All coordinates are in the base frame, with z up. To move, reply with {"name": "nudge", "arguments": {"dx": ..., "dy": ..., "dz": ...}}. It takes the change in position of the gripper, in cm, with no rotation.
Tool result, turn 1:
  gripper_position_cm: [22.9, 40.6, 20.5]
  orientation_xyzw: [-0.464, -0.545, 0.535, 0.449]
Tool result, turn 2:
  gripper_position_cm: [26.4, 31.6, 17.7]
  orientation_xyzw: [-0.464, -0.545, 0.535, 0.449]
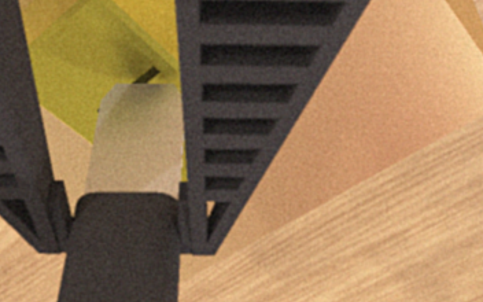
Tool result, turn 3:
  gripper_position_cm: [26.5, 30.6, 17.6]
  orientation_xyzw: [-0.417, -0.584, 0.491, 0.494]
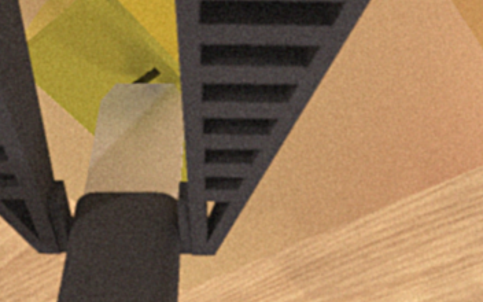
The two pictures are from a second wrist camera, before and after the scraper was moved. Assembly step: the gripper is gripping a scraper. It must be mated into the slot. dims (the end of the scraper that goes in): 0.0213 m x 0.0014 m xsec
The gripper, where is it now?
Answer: [26.5, 30.6, 17.6]

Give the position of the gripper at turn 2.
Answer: [26.4, 31.6, 17.7]
